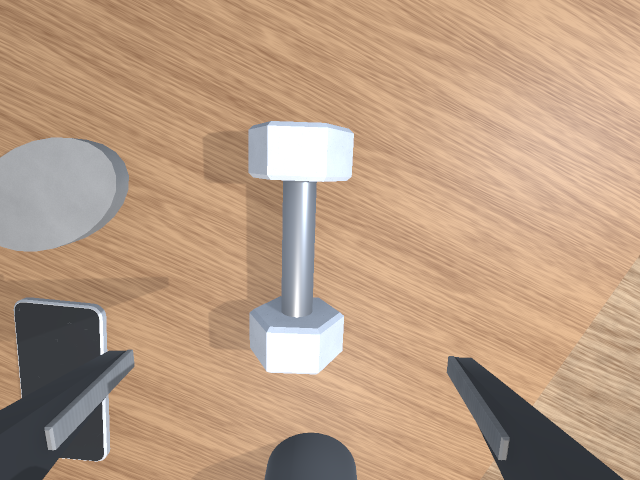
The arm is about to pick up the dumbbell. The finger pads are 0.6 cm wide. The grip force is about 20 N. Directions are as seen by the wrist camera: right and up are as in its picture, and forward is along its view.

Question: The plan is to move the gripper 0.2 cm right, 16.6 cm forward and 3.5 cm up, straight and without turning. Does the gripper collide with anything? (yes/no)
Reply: no

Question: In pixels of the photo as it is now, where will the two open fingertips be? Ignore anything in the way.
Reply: [245, 245] and [374, 247]

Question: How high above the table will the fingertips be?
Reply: 0.8 cm

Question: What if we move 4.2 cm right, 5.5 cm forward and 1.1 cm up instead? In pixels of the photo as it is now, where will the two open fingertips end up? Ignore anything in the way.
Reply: [280, 297] and [492, 301]

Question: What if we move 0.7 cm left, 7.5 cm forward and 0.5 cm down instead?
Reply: [194, 321] and [383, 324]

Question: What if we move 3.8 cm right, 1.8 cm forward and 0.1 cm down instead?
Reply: [257, 344] and [527, 349]

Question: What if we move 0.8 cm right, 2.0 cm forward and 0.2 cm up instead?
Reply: [181, 335] and [447, 340]
